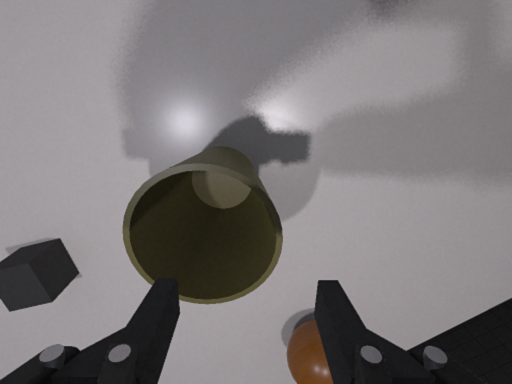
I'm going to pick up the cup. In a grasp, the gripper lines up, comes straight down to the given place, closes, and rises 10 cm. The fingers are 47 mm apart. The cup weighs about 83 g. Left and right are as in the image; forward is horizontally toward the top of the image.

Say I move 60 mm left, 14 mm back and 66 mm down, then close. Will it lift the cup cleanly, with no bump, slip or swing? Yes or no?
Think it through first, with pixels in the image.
Open fingertips: (104, 237) and (186, 238)
Their height above the table: 96 mm
Way in: clear.
The fingers overlap it by 11 mm from their tips.
Width at the pads: 6 mm
Once gripped, the pads press on it head-on.
Weight: about 83 g
Center of mass: (215, 201), 40 mm horizontally from the middle of where it's gripped
The pads can hold that.
Answer: Yes

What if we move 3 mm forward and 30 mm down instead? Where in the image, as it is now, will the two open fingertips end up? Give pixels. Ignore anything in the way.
(194, 242) and (301, 243)

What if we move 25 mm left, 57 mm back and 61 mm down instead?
(170, 302) and (247, 303)

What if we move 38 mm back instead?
(188, 375) and (308, 375)

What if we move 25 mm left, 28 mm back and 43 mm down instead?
(154, 283) and (245, 284)

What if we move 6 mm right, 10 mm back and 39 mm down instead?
(212, 256) and (310, 258)

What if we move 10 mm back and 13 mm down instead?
(189, 294) and (306, 295)
